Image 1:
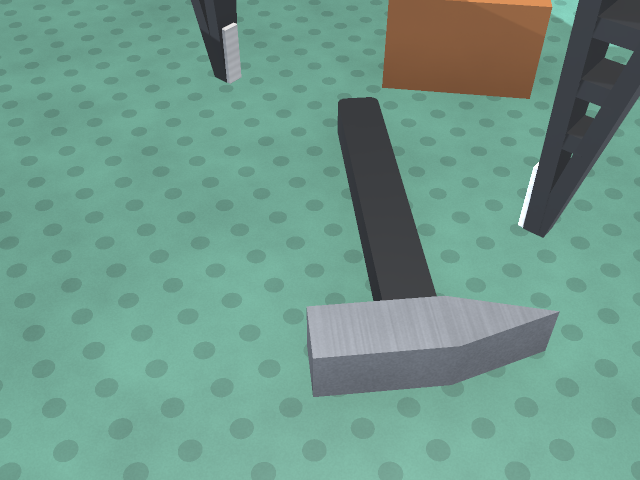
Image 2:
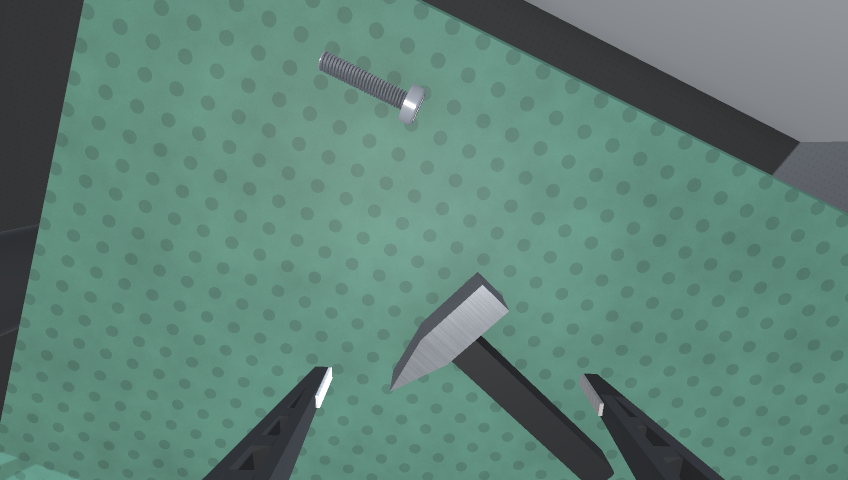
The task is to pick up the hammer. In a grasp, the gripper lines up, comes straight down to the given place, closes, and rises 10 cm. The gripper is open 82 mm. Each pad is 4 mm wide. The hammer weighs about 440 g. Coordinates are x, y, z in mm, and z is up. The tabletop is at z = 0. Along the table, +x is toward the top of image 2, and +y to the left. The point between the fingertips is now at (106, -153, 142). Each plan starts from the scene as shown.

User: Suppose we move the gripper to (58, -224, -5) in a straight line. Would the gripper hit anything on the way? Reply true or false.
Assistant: true

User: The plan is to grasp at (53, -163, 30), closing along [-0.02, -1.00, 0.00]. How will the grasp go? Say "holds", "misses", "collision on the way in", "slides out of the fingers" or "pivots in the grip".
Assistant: misses

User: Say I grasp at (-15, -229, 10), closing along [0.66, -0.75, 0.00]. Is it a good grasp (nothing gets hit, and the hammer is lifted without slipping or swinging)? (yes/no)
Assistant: no
